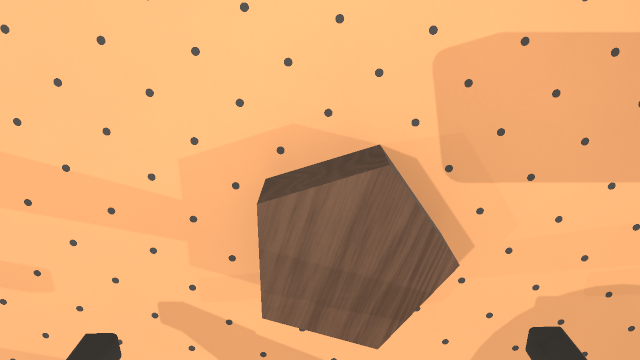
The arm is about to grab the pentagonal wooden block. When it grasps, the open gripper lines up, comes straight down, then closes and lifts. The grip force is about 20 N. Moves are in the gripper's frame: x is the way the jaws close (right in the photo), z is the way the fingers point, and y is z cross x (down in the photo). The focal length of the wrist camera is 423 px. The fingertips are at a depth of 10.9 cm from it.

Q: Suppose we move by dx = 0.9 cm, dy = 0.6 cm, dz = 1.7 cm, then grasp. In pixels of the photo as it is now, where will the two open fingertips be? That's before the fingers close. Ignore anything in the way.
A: (178, 320) and (527, 314)

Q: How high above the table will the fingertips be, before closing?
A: 0.3 cm

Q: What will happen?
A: A finger catches its edge, and pushes it aside.
